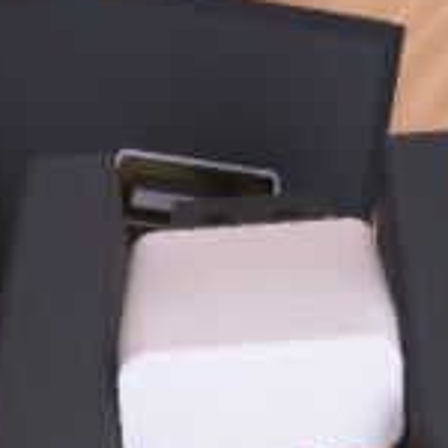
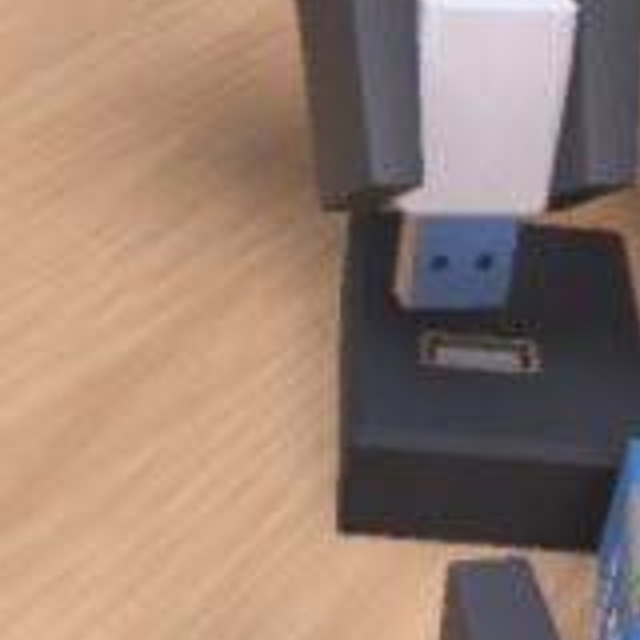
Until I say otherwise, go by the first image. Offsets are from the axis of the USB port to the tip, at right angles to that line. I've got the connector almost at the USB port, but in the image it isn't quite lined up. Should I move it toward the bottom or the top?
top
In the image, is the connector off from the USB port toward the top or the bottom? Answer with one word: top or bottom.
bottom
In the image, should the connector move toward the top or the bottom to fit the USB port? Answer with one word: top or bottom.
top
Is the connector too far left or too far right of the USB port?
right
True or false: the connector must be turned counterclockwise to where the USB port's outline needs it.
False
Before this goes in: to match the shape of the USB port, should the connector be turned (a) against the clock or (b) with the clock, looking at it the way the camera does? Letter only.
b
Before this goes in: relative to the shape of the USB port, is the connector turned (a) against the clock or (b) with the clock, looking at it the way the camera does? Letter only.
a
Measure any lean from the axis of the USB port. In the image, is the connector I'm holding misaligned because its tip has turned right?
Yes
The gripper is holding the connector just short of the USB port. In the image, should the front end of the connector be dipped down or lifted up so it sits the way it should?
down
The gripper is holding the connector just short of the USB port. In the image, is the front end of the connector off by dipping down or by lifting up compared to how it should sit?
up
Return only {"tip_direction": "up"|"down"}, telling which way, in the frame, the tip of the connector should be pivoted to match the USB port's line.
{"tip_direction": "down"}
